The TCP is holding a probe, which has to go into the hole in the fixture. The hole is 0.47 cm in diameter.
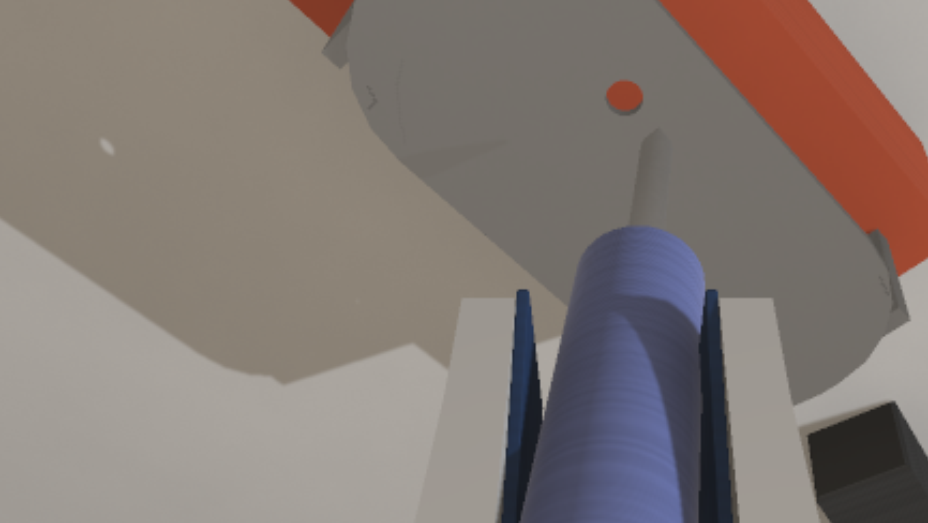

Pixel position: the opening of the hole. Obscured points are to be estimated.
x=624, y=98

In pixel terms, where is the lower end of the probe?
x=659, y=129

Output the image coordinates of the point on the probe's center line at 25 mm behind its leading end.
x=646, y=232

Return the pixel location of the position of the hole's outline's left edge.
x=605, y=97

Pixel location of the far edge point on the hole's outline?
x=623, y=115

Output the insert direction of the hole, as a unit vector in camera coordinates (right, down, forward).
[0.04, -0.65, 0.75]

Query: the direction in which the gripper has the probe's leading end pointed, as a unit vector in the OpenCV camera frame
[0.08, -0.60, 0.80]

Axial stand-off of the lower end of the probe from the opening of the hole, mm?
10.6 mm

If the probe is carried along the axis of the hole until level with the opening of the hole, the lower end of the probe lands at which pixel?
x=659, y=89

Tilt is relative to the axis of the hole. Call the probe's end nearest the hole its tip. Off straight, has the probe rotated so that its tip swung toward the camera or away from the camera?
Away from the camera

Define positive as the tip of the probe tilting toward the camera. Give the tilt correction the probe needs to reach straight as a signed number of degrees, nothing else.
4

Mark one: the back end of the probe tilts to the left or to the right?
left

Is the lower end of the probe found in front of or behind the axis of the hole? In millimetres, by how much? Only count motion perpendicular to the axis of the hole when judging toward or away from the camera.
1.3 mm in front

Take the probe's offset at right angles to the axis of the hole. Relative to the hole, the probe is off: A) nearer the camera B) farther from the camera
A
